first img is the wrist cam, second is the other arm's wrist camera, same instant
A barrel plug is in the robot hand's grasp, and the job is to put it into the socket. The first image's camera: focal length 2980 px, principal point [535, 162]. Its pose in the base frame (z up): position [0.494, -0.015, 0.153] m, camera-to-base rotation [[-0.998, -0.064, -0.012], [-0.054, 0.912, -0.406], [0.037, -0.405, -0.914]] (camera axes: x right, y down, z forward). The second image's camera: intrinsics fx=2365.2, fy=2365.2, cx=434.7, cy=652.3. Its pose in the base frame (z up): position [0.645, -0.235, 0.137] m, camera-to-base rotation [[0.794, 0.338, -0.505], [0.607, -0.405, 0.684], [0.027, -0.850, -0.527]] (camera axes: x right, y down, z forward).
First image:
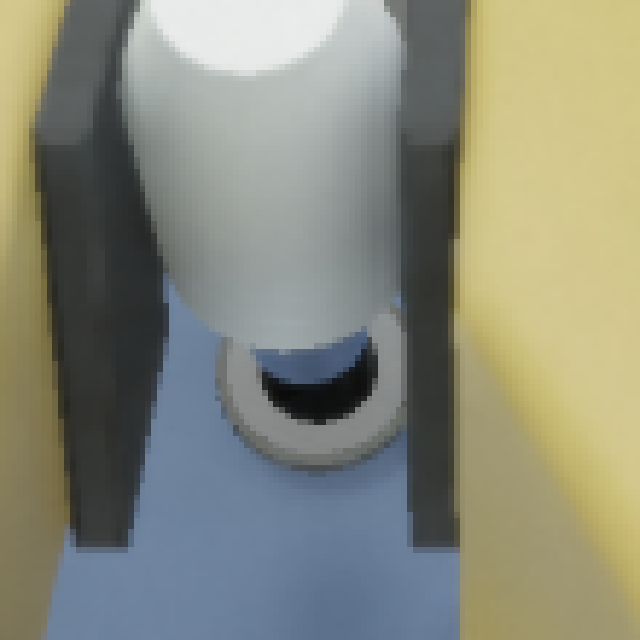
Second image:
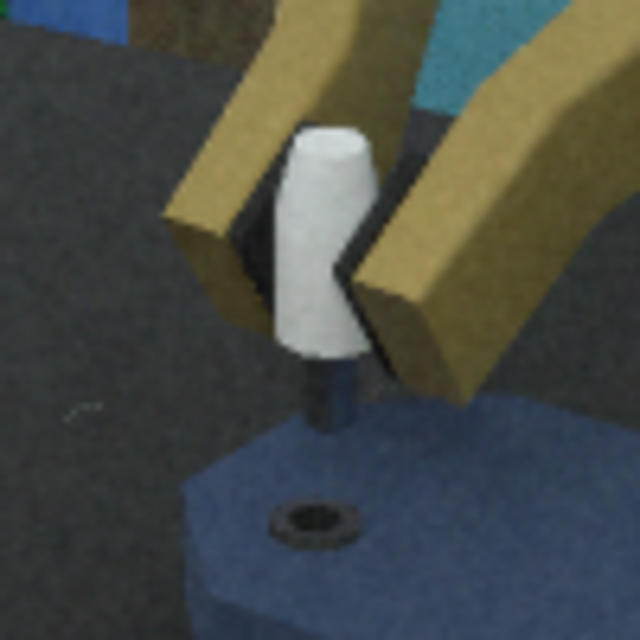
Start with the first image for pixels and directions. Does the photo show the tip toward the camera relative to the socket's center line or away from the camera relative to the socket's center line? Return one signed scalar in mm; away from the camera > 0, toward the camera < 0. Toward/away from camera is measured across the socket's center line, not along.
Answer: -2.2
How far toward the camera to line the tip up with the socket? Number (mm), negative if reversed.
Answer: -2.2
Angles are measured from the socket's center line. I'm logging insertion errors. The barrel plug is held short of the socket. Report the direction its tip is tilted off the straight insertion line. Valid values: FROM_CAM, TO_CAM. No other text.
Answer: TO_CAM
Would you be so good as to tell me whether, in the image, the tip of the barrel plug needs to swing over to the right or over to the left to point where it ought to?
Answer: It needs to swing 1.8° over to the left.
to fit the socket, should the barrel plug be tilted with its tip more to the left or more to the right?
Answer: left
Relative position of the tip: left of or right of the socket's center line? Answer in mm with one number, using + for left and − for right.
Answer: 0.3
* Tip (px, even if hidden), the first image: [308, 334]
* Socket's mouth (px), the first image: [318, 367]
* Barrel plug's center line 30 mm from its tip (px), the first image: [252, 7]
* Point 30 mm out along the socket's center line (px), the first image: [296, 107]
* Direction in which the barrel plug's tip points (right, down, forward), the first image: [0.00, 0.45, 0.89]
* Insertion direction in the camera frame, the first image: [-0.04, 0.40, 0.91]
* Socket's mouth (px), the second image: [315, 519]
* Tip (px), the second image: [329, 425]
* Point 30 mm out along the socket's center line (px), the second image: [315, 255]
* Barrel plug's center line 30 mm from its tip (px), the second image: [330, 158]
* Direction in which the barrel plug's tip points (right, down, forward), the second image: [-0.03, 0.82, 0.58]
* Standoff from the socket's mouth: 10.3 mm
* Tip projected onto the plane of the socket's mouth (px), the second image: [328, 512]
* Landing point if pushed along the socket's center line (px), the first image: [315, 409]
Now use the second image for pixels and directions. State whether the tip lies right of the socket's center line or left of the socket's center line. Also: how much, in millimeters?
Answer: Right, 1.4 mm
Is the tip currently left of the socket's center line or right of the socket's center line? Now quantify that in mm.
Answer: Right, 1.4 mm
